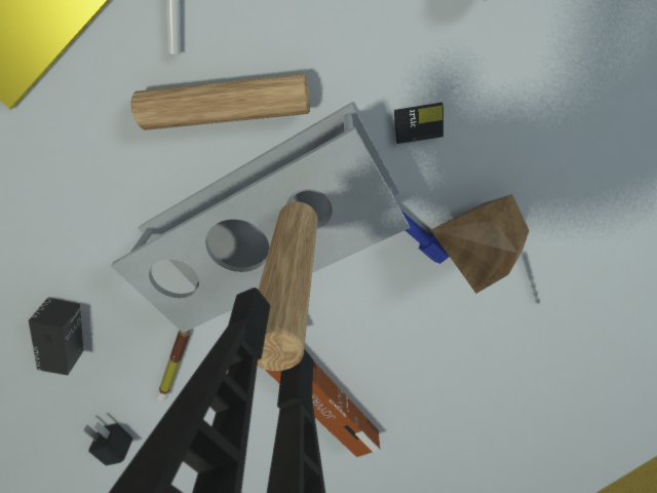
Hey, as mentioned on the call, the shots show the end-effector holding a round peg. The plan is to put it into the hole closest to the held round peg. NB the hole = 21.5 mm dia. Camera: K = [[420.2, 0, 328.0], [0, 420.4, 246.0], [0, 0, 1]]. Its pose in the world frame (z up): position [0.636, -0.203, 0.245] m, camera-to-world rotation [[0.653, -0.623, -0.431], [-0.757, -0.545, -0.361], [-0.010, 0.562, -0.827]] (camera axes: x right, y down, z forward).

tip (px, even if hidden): [298, 218]
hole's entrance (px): [308, 210]
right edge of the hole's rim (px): [328, 212]
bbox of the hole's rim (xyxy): [289, 192, 328, 227]
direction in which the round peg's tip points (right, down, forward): [0.03, -0.53, 0.84]
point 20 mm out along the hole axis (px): [306, 229]
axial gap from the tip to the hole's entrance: 7 mm
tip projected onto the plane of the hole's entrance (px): [298, 212]
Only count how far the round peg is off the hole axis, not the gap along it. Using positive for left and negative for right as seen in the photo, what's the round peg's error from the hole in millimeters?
+5 mm
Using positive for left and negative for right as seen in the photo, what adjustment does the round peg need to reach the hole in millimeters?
-5 mm
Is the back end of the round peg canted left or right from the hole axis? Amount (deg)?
1° left
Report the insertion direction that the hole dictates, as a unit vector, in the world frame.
[0.00, 0.00, -1.00]
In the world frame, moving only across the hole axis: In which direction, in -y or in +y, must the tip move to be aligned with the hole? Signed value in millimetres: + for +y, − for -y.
-3
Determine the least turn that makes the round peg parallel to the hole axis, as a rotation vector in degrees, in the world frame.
[2, -1, 0]
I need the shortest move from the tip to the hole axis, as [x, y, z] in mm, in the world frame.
[4.7, -3.1, 0.0]
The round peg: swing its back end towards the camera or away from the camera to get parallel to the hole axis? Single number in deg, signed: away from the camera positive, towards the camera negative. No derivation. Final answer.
2
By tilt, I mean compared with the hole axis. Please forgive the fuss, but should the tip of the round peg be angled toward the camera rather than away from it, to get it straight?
Yes
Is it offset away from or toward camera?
Away
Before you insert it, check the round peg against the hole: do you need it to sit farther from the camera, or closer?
Closer
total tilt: 2°
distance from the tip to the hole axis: 6 mm
